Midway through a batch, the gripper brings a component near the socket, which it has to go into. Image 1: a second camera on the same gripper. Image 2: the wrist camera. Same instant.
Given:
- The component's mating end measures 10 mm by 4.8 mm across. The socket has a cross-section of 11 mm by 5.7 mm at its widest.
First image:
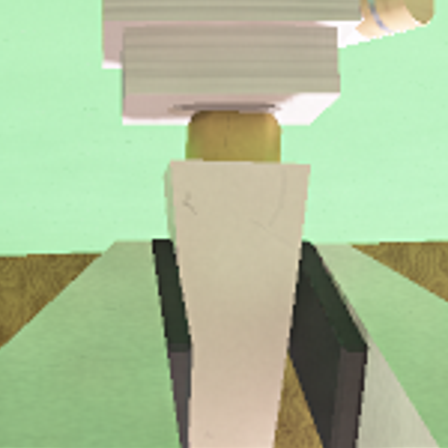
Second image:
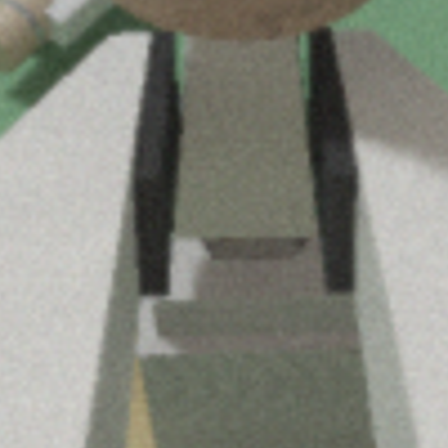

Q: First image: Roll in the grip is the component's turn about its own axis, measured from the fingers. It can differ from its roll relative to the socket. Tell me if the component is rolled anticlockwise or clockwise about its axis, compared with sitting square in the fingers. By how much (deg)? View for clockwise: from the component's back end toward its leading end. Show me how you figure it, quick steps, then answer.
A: Across its leading end, its midline runs from [193, 113] to [273, 116]
Square in the fingers, that would run from [193, 113] to [273, 116]
So it's rolled about 0°
Answer: 0°
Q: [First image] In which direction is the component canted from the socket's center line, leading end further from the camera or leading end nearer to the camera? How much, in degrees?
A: 0°
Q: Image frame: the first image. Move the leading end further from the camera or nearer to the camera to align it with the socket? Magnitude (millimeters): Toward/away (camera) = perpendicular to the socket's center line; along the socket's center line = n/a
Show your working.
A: The first image: leading end at [234, 114], socket at [225, 109]
The second image: leading end at [244, 222], socket at [254, 233]
Let g be the gap along the axis, d the offset away from the first image's camera, and s the offset to the right in the first image
s ≈ 0.9 mm
In the first image it looks 0.5 mm out along the axis: 0.98 g + 0.19 d = 0.5
In the second image it looks 1.1 mm out along the axis: 0.59 g + 0.81 d - 0.08 s = 1.1
Solving: g = 0.3 mm, d = 1.3 mm
Answer: nearer, 1.3 mm
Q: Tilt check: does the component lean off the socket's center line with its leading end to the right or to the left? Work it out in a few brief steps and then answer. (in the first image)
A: Leading end at [234, 114]
30 mm back along its center line: [228, 403]
If it were straight, that would be at [240, 403]
The difference has a component of 11.3 px to the left
At about 9.68 px/mm, that's 11.3 / 9.68 = 1.2 mm
Its back end leans asin(1.2 / 30) = 2° that way, so its leading end points to the right
Answer: right
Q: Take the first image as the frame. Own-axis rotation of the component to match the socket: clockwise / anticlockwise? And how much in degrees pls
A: 0°
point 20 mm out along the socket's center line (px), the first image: [230, 303]
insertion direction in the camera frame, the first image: [-0.01, -1.00, 0.06]
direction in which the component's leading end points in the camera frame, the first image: [0.03, -1.00, 0.05]
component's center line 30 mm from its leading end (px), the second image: [243, 15]
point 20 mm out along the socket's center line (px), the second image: [246, 105]
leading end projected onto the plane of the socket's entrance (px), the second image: [244, 224]
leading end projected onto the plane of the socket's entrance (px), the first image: [233, 111]
